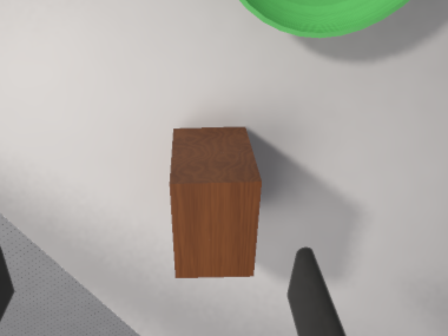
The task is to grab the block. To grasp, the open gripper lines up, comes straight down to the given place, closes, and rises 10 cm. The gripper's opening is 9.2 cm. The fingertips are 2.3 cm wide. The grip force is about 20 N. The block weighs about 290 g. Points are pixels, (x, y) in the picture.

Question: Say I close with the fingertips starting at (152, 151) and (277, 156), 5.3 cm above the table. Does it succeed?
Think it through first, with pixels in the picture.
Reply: Way in: clear.
The fingers overlap it by 4.1 cm from their tips.
Width at the pads: 6.0 cm
Once gripped, the pads press on it head-on.
Weight: about 290 g
Center of mass: (211, 199), 4.0 cm horizontally from the middle of where it's gripped
The pads can hold that.
Answer: Yes.
